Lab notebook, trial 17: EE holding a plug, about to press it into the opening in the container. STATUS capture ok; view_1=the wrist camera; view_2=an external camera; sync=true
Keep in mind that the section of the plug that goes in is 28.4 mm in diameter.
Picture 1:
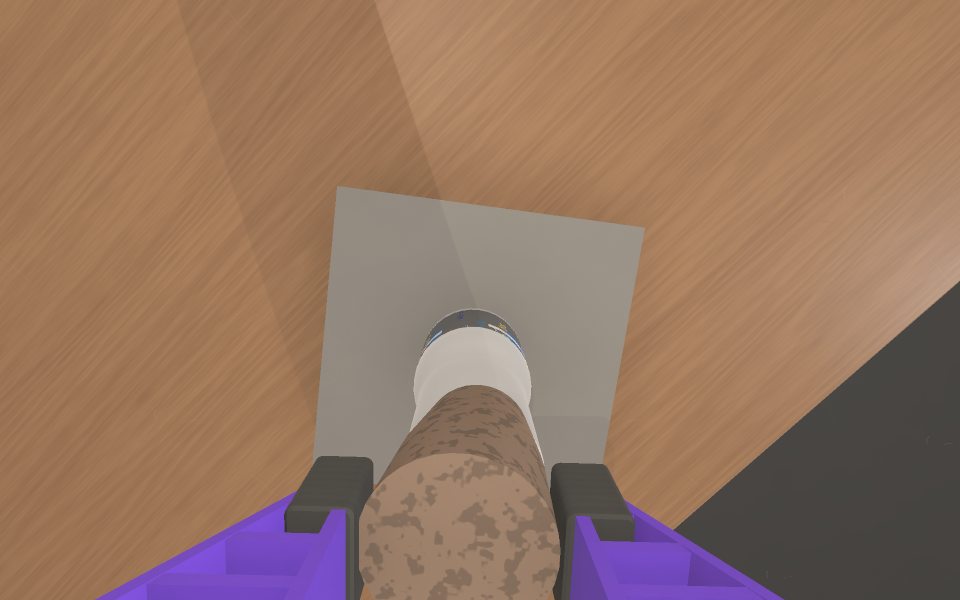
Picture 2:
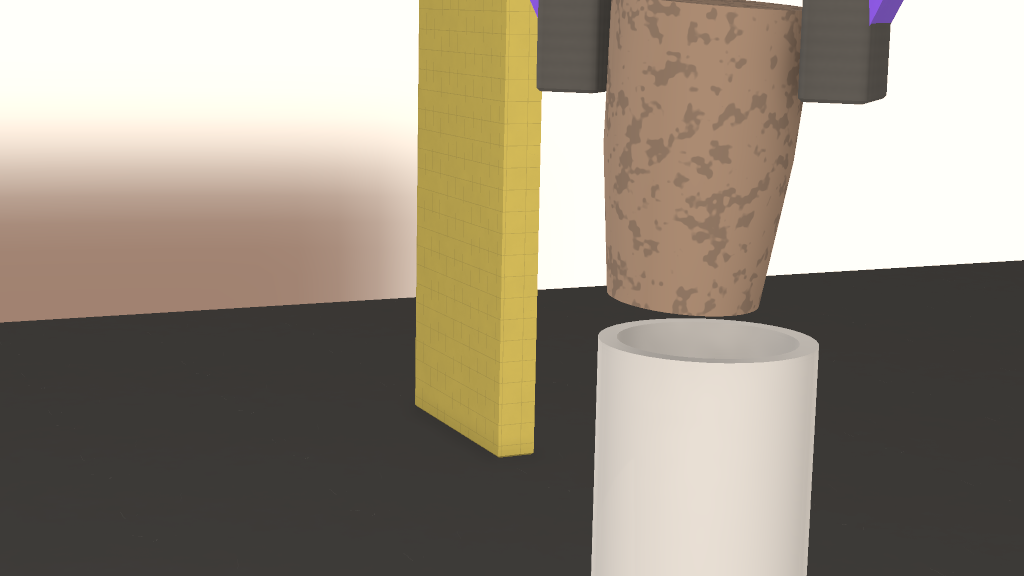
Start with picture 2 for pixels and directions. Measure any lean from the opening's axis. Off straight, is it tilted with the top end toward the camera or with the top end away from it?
Top toward
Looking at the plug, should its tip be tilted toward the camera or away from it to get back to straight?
toward
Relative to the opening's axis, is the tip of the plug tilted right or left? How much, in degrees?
left, 4 deg
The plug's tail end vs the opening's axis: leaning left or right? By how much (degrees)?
right, 4 deg
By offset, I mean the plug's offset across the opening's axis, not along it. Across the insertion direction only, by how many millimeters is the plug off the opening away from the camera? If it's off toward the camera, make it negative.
-13.8 mm
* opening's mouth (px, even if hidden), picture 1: (472, 475)
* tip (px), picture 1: (476, 434)
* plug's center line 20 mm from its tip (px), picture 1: (470, 474)
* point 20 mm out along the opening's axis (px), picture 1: (472, 520)
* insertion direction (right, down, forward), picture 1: [-0.01, -0.17, 0.99]
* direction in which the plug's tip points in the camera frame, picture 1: [0.06, -0.14, 0.99]
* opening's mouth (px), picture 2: (707, 339)
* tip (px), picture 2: (682, 297)
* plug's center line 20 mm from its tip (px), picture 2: (696, 167)
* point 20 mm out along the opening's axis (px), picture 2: (712, 216)
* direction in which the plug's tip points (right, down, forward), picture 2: [-0.08, 0.97, 0.22]
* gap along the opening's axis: 9.2 mm
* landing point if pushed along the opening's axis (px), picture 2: (680, 356)
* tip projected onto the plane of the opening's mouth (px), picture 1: (476, 419)
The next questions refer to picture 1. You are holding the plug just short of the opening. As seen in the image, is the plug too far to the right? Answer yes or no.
Yes
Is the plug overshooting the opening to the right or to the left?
right
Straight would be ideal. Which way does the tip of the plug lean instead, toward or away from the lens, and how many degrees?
Away from the lens, 2°
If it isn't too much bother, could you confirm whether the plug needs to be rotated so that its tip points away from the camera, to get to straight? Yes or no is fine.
No
